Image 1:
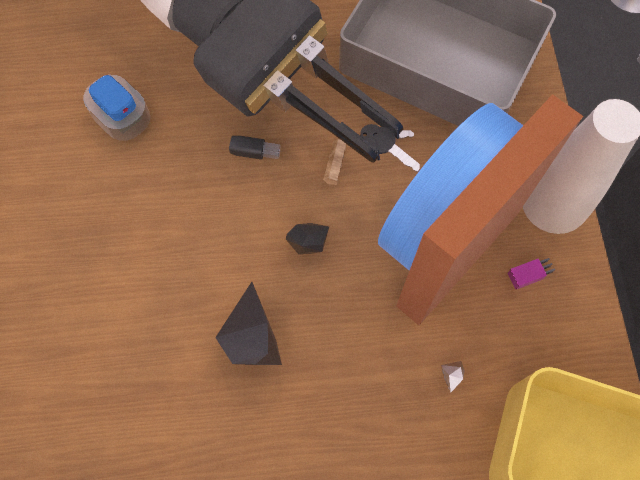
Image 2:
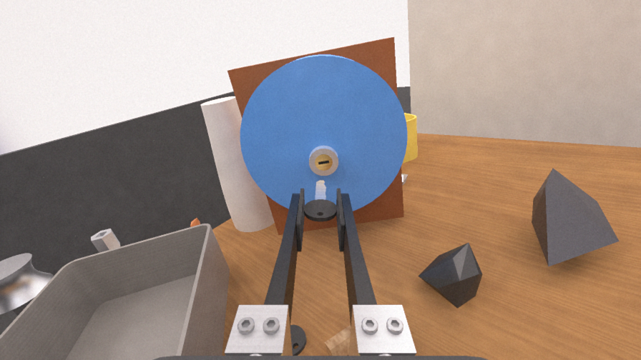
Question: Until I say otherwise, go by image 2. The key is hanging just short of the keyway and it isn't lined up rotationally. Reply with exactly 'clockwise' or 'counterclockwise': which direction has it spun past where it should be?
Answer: clockwise

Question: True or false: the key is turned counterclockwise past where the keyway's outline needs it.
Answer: False

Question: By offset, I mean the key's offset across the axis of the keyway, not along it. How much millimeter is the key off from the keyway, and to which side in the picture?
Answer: 1.6 mm to the left

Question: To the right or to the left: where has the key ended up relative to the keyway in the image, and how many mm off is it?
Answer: To the left, 1.6 mm

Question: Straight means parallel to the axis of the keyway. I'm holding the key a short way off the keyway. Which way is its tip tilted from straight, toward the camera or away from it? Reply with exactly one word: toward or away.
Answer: toward

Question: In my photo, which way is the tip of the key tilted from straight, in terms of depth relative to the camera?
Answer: Toward the camera

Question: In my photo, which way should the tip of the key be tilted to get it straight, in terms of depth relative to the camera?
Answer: Away from the camera

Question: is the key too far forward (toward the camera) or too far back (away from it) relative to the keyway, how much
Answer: too far back, 11.1 mm

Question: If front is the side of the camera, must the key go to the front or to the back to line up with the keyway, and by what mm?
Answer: To the front, 11.1 mm.
